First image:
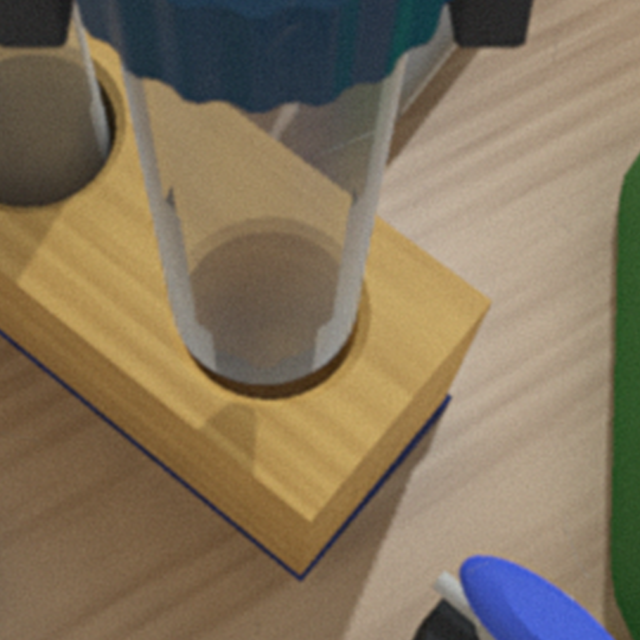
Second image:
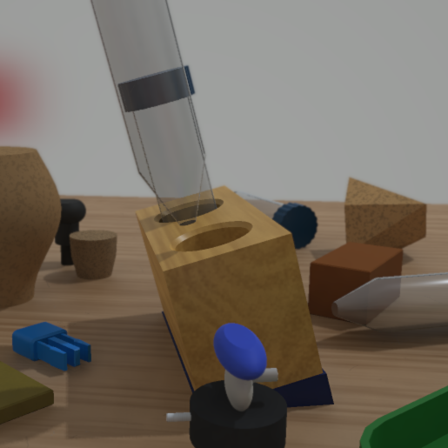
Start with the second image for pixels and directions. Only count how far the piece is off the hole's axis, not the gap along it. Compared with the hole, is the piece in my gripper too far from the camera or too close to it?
It's too close to the camera.
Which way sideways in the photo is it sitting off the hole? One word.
left
